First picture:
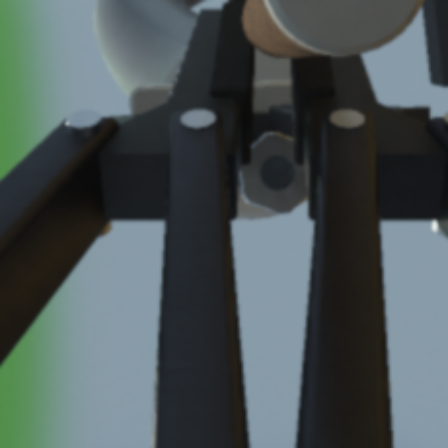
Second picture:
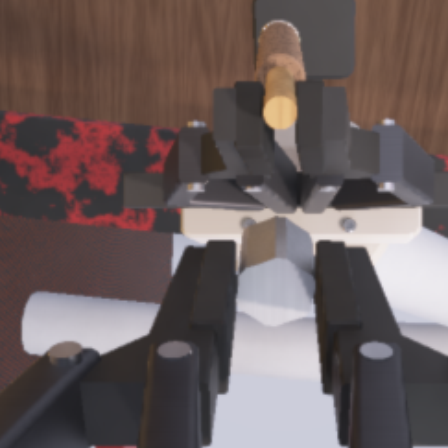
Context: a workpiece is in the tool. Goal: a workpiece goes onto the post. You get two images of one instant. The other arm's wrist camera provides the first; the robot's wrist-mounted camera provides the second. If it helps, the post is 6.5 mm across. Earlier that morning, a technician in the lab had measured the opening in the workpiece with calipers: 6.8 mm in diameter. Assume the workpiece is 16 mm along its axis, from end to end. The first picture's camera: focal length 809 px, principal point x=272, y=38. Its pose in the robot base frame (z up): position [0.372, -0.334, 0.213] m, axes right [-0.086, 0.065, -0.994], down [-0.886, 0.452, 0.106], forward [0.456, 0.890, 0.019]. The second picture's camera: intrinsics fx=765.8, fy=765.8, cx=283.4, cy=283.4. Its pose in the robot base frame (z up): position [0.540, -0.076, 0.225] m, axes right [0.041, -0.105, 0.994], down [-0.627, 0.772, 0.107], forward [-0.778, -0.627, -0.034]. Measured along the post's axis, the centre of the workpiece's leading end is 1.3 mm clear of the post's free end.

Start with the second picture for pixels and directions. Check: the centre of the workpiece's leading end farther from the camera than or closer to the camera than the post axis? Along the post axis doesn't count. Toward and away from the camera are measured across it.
farther

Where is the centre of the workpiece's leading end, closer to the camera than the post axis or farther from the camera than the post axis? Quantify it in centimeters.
2.8 cm farther

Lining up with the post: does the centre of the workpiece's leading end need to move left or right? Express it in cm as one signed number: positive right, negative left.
+0.1

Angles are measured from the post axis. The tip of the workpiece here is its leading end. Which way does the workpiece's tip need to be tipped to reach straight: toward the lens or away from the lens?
Away from the lens, by 9°.

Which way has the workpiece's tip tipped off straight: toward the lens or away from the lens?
Toward the lens, by 9°.

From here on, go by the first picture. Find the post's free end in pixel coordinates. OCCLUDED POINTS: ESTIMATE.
x=269, y=28

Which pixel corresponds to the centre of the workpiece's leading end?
x=277, y=173

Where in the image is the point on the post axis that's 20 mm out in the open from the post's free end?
x=263, y=32

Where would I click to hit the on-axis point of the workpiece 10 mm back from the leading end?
x=274, y=174

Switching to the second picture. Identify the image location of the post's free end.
x=280, y=113

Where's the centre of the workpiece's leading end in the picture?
x=275, y=248

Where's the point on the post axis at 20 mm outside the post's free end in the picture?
x=280, y=139

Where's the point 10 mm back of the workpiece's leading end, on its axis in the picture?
x=275, y=275

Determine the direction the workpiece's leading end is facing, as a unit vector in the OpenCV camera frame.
[-0.01, -0.56, 0.83]

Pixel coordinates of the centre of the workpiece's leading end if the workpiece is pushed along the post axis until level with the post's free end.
x=275, y=246

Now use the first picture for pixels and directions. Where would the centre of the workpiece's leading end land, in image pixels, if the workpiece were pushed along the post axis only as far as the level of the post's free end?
x=277, y=173
